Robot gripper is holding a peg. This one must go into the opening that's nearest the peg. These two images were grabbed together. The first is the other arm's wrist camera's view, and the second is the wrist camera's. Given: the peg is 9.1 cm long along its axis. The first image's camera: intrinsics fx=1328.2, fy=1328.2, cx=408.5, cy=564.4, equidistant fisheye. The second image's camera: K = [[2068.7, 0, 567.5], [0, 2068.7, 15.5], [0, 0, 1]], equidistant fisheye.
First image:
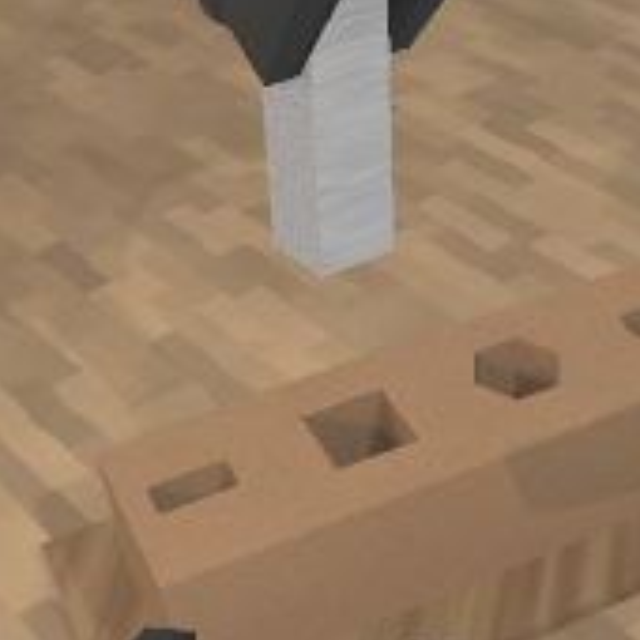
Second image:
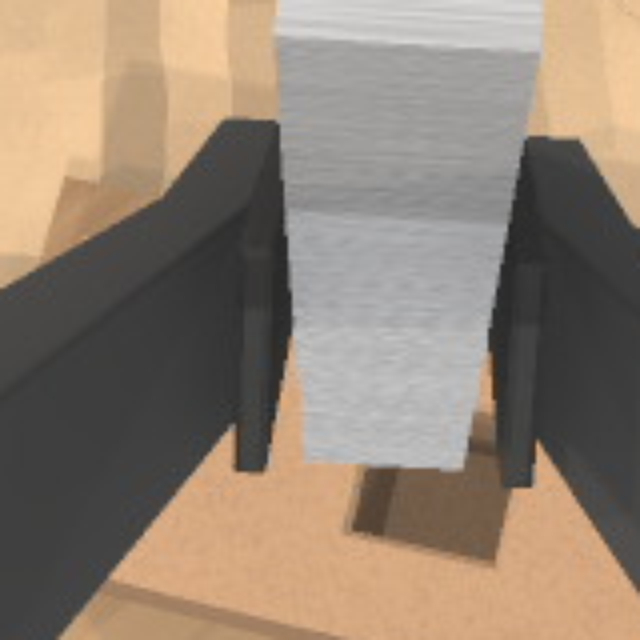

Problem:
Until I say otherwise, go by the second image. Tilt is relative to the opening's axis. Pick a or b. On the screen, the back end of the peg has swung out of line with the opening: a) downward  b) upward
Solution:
b
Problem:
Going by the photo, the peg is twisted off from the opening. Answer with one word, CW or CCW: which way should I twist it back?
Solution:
CW
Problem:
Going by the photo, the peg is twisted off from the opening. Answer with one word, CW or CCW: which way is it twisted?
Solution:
CCW
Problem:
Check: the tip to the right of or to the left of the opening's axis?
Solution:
Left
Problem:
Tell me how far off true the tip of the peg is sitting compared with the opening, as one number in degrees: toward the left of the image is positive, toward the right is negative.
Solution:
6°
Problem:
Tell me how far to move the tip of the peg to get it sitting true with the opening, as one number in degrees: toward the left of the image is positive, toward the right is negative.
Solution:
-6°
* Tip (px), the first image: (333,247)
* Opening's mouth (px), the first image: (360,424)
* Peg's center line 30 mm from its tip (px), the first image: (325,92)
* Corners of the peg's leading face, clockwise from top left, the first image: (273,245), (343,221), (394,250), (321,276)
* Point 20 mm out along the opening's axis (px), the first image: (354,348)
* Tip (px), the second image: (387,391)
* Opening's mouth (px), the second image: (438,474)
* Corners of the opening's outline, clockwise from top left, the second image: (384,388), (527,420), (494,561), (350,529)
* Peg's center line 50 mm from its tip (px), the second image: (398,195)
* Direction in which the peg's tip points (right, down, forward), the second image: [-0.10, 0.47, 0.88]
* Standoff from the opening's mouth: 44.4 mm
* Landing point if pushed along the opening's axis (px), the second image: (421,468)
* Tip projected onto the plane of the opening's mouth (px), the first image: (349,427)
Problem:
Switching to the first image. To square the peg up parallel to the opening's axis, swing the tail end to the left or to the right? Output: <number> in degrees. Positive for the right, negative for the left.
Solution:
-2
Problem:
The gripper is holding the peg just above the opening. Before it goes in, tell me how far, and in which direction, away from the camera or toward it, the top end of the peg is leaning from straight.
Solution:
8 degrees, away from the camera
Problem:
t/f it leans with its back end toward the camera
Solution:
false
